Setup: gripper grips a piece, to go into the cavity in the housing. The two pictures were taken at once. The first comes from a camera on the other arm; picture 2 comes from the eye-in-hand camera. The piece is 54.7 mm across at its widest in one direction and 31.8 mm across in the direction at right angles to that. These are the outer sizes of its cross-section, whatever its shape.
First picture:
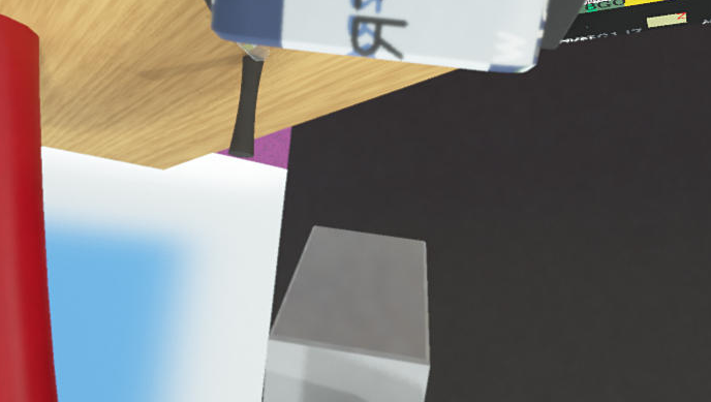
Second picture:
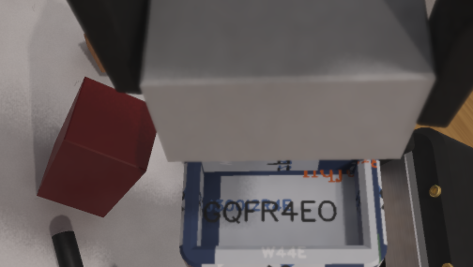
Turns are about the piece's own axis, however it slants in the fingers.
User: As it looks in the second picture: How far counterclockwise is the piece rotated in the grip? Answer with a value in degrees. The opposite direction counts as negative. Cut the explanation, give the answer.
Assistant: +9
